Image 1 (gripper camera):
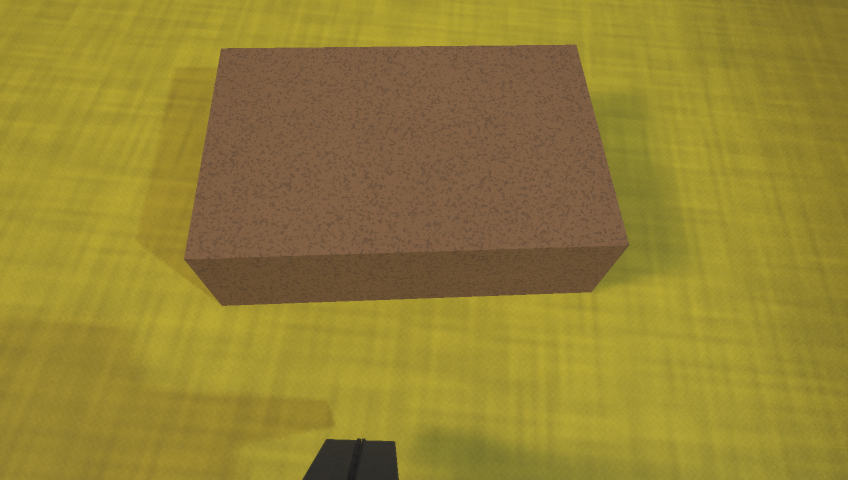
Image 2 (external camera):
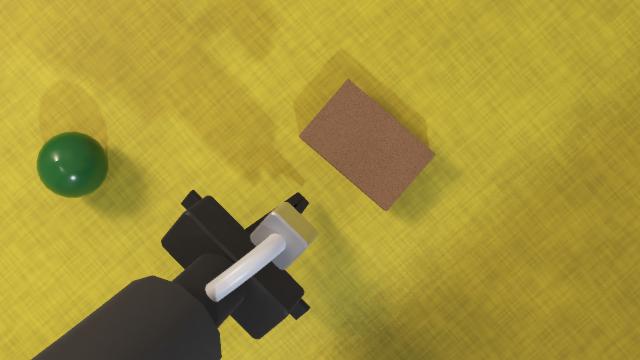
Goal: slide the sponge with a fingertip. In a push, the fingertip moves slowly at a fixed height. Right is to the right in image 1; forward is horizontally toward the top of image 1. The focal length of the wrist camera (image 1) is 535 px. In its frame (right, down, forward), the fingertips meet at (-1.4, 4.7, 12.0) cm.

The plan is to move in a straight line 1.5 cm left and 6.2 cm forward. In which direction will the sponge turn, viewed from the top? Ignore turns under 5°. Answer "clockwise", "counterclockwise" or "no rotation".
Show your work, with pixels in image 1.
The push goes from (361, 448) to (317, 211).
In image 1, it goes mostly up.
The center of mass is at (406, 170).
The push's line passes left of the center of mass.
Pushing up, left of the center of mass, turns it clockwise.
Answer: clockwise

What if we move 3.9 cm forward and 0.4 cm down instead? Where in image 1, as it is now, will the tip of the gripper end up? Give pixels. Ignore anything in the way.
(370, 294)

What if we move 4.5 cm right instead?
(559, 449)
